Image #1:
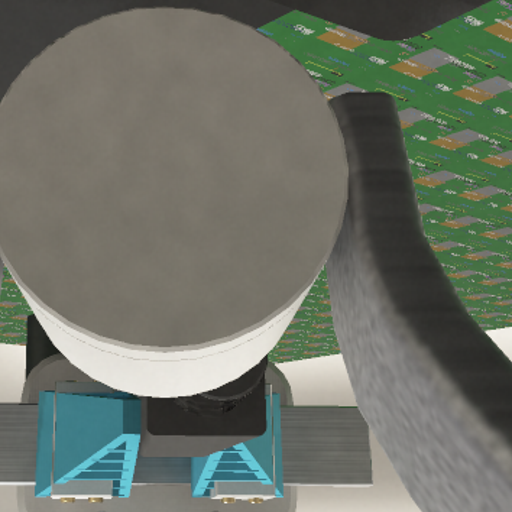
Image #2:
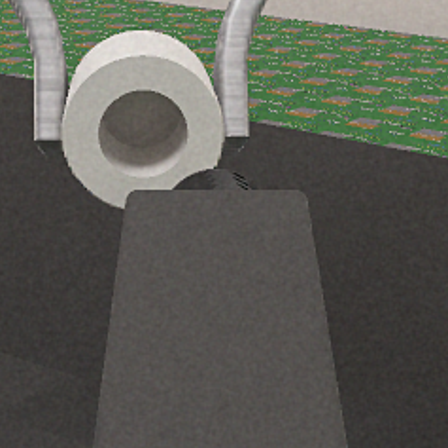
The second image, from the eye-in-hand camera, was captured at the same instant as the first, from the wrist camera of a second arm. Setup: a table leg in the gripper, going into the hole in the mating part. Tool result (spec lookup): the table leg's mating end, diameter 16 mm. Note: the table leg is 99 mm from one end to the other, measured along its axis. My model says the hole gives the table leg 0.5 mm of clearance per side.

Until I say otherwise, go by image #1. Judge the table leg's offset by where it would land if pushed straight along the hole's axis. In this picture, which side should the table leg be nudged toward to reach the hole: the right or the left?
It should be nudged toward the left.
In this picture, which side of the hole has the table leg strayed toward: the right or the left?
It has strayed toward the right.
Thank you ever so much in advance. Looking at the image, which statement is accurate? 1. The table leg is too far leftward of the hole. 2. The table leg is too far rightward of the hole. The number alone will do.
2
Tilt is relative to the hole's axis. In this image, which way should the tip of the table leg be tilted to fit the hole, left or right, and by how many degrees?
Left, 4 degrees
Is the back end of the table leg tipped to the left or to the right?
left
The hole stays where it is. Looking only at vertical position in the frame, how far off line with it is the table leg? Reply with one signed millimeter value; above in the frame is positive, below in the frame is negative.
-1.0 mm
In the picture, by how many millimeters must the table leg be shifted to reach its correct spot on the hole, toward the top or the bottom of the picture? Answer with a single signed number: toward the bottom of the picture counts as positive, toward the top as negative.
-1.0 mm
